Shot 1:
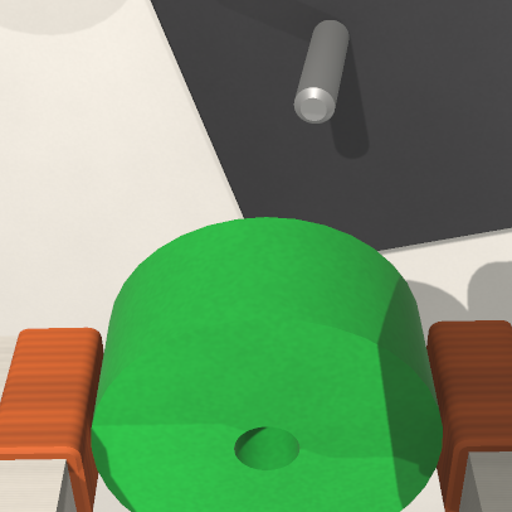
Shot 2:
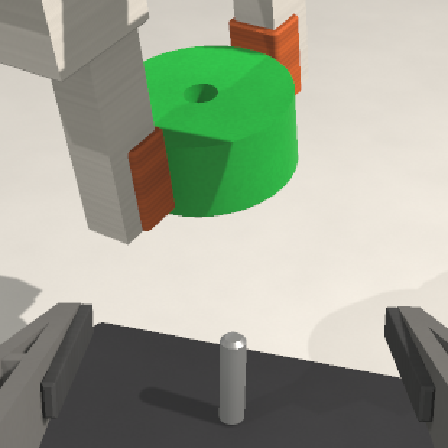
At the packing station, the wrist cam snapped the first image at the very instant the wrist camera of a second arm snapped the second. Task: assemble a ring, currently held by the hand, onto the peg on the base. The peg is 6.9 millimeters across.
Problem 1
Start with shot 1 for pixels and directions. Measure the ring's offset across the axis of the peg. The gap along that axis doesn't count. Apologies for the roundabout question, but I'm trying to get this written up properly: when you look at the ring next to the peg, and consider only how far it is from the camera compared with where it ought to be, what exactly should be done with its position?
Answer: Move it closer to the camera
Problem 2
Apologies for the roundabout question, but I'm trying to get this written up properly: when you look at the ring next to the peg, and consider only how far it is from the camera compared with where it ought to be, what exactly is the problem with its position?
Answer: It's too far from the camera
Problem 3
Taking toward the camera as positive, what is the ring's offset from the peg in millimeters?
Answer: -8.2 mm
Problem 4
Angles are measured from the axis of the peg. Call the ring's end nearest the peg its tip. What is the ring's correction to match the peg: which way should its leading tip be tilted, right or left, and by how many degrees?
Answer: Right, 10 degrees
